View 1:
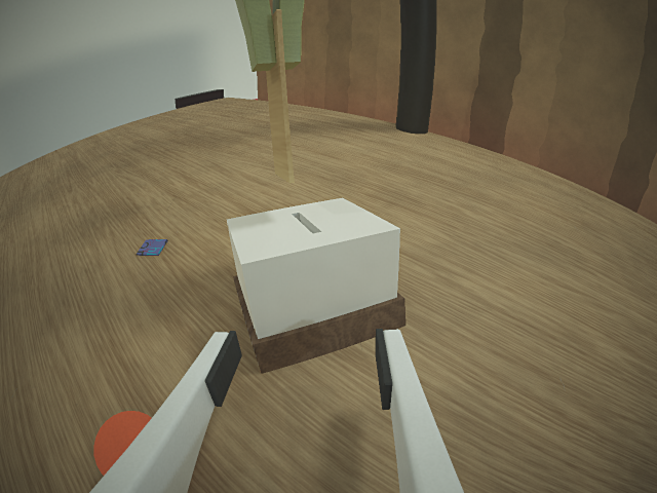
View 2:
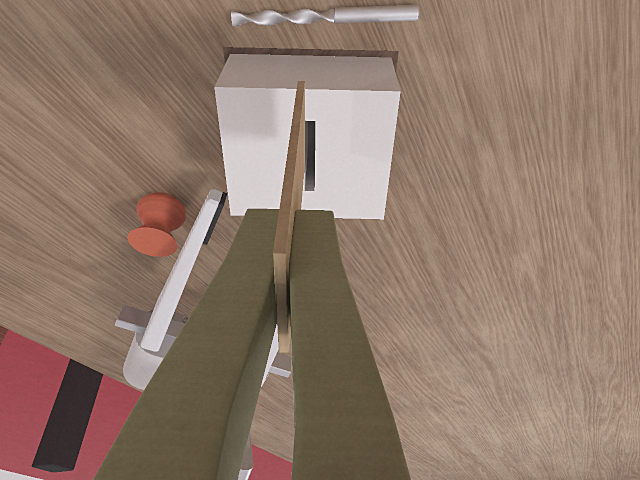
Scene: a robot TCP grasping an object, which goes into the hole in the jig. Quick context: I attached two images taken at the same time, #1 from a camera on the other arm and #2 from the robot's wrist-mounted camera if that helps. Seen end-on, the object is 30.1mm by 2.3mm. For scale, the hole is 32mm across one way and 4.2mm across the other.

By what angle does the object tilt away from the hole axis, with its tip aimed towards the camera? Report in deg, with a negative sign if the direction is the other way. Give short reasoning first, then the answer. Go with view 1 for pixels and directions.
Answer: If it were straight, the object would be seen about 79° from end-on
It's seen about 79° from end-on
Its tail end leans 79 - 79 = 0°
=> 0
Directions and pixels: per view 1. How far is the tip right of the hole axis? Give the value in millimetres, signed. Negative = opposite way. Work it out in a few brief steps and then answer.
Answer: Tip at (284, 178), hole at (305, 221)
Gap along the axis ≈ 17.7 mm
Pushed straight in, it lands at (287, 210)
Its miss has a component of 16.6 px left
Scale that way ≈ 1.98 px/mm
Offset = 16.6 / 1.98 = 8.4 mm
=> -8.4
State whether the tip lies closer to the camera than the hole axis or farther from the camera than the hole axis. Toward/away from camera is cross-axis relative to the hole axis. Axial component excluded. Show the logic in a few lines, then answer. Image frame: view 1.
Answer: View 1: tip at (284, 178), hole at (305, 221)
View 2: tip at (301, 123), hole at (309, 157)
Let g be the gap along the axis, d the offset away from view 1's camera, and s the offset to the right in view 1
s ≈ -8.4 mm
In view 1 it looks 23.9 mm out along the axis: 0.94 g + 0.33 d + 0.01 s = 23.9
In view 2 it looks -11.2 mm out along the axis: 0.5 g - 0.85 d + 0.18 s = -11.2
Solving: g = 17.8 mm, d = 21.9 mm
=> Farther
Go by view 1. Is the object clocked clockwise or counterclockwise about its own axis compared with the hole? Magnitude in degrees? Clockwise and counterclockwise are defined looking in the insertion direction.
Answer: 0°
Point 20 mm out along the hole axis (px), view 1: (301, 180)
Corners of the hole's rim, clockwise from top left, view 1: (291, 213), (299, 212), (322, 231), (312, 233)
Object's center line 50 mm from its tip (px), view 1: (275, 82)
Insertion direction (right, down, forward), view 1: [0.06, 0.91, 0.41]
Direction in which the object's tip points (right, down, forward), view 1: [0.06, 0.91, 0.41]
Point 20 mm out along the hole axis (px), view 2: (307, 185)
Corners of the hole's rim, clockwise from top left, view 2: (304, 120), (315, 120), (314, 191), (304, 190)
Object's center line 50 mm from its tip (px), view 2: (292, 210)
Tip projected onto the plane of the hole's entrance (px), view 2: (304, 102)
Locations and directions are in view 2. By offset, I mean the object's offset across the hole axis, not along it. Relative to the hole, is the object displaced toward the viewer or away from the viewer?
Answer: Toward the viewer
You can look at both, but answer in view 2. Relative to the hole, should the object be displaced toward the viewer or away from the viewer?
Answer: Away from the viewer
